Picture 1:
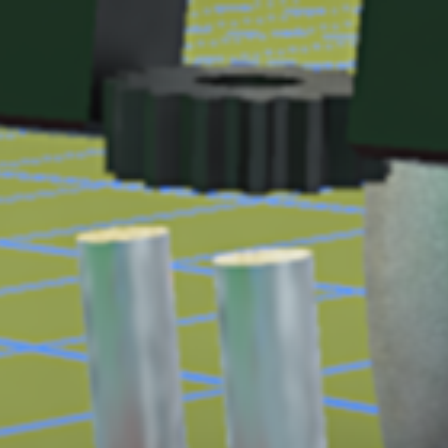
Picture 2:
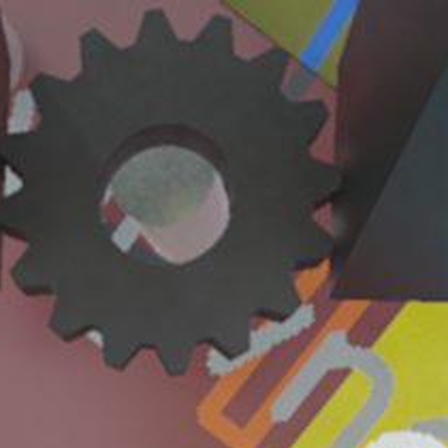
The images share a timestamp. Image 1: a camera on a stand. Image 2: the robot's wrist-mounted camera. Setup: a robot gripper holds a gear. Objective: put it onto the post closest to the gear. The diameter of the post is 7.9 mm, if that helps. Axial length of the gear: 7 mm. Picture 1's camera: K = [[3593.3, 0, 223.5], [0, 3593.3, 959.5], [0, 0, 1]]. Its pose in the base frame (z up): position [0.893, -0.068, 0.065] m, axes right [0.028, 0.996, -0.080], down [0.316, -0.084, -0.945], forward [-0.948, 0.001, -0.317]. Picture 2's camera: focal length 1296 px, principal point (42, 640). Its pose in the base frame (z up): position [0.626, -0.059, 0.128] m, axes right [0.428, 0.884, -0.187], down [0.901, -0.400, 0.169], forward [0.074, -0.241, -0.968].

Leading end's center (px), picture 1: (247, 173)
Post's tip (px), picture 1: (262, 256)
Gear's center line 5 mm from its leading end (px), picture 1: (248, 108)
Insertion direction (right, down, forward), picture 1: [0.08, 0.95, 0.32]
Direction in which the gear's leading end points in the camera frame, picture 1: [-0.01, 0.93, 0.36]
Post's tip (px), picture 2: (161, 171)
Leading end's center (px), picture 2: (165, 212)
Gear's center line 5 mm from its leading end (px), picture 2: (165, 200)
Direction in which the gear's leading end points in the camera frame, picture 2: [0.09, -0.17, 0.98]
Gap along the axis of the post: 6.9 mm
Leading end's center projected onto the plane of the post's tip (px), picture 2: (174, 226)
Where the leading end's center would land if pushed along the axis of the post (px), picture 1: (254, 264)

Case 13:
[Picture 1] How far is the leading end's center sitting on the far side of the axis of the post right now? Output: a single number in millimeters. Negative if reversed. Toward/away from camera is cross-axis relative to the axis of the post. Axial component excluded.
-4.0

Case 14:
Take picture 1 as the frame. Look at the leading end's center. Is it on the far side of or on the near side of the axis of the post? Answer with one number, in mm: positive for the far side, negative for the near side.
-4.0

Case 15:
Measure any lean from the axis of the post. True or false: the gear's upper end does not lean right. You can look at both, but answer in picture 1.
false

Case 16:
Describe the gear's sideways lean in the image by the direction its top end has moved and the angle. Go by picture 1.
Right, 5°

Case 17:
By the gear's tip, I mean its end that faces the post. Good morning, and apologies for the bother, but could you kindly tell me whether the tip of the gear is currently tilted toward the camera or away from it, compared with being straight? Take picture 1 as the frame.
Away

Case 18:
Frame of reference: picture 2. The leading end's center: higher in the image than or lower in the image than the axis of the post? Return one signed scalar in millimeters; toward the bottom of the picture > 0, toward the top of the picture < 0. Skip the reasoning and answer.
+3.9

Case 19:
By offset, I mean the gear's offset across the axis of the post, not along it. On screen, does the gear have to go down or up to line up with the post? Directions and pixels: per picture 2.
Up

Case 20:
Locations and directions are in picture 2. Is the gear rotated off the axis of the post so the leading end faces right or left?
Left

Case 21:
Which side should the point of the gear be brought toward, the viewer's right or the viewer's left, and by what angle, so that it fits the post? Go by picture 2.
The viewer's right, 6°

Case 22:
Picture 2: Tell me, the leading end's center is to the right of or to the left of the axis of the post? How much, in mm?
Right, 1.0 mm
